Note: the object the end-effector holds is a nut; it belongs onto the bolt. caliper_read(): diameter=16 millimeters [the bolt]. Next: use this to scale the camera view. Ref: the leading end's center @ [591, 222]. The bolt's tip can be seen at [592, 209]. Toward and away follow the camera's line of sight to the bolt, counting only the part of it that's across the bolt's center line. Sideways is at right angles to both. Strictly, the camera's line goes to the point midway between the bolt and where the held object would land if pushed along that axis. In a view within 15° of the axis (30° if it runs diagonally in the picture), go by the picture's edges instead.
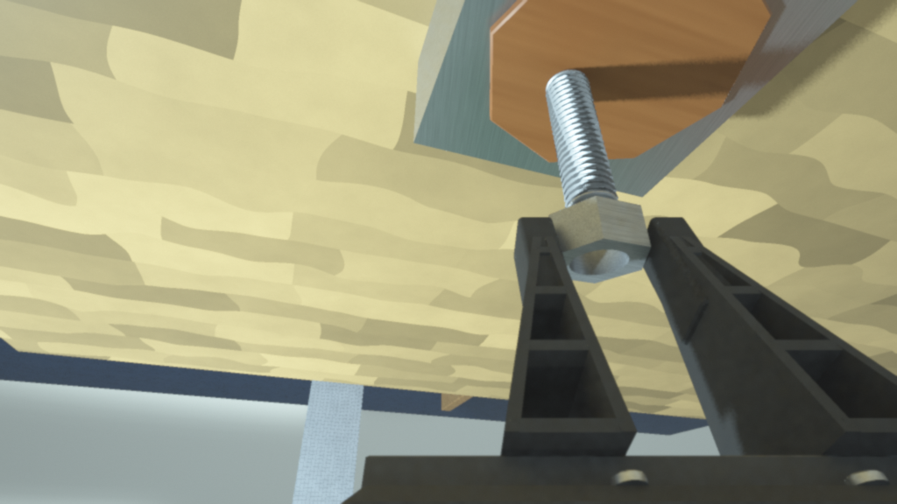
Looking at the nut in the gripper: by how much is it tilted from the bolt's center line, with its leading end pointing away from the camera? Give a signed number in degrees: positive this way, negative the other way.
-4
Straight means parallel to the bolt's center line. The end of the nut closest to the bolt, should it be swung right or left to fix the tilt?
It should be swung left.
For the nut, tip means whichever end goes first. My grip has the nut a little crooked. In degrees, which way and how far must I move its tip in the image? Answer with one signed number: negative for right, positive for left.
2°
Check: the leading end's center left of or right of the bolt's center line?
left
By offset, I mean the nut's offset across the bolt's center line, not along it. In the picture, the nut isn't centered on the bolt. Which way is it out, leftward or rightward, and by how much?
Leftward, 1.1 mm
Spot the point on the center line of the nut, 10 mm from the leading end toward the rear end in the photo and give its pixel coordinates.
[596, 252]
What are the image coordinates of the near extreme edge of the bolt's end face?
[589, 195]
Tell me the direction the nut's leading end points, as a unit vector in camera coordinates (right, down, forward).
[0.00, -0.89, 0.46]
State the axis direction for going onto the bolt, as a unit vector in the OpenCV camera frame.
[0.00, -0.85, 0.53]
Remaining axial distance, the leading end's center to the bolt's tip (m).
0.0049 m
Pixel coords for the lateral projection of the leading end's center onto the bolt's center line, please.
[595, 222]
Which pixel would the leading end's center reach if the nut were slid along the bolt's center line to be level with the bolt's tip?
[589, 209]
